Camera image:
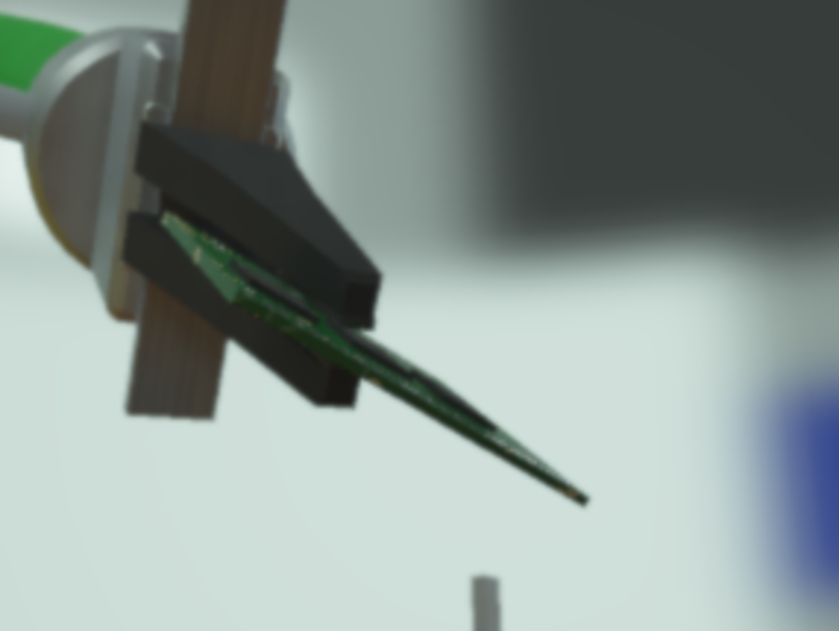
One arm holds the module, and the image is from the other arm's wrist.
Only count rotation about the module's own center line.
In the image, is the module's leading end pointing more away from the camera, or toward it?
Toward

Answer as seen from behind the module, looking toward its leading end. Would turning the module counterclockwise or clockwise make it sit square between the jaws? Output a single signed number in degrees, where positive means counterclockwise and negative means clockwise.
-23

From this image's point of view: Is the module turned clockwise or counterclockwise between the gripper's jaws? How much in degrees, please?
Clockwise, 23°
